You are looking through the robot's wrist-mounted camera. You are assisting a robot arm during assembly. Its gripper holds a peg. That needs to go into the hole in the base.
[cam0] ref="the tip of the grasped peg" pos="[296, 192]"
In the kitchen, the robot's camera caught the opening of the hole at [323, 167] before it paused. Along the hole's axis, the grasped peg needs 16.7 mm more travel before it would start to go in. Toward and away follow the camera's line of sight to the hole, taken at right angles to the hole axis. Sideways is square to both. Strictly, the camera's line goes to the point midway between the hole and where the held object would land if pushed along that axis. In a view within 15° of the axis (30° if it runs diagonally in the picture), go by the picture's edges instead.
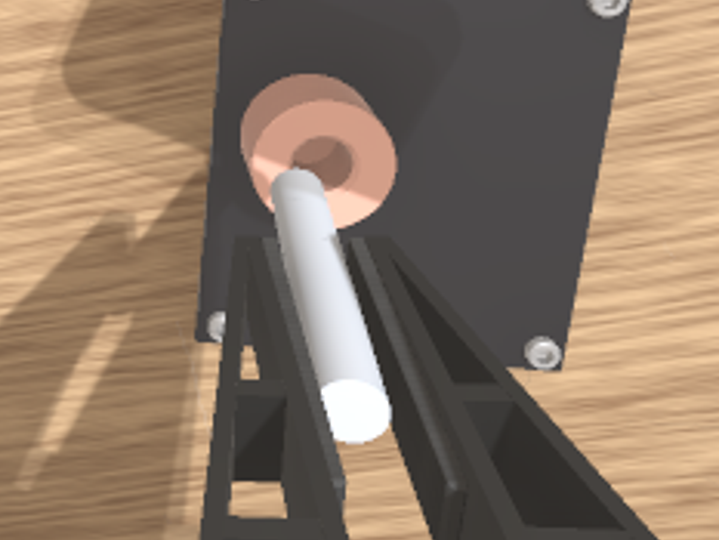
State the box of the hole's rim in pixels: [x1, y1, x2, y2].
[293, 140, 354, 194]
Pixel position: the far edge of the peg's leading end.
[307, 213]
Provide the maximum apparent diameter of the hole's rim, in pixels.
61
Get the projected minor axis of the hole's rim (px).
54
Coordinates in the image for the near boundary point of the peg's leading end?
[286, 170]
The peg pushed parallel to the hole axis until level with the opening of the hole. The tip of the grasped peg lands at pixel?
[276, 147]
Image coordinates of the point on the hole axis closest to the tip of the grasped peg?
[348, 214]
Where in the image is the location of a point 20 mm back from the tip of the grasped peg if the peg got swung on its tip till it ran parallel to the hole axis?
[327, 259]
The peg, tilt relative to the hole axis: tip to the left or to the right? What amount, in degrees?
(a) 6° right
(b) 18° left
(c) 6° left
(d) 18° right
a
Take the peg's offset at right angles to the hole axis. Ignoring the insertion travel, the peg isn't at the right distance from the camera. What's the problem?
It's too close to the camera.
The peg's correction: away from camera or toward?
Away from the camera.
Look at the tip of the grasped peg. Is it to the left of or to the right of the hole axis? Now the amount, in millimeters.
6 mm left
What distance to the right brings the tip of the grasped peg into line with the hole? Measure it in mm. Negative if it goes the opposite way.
6
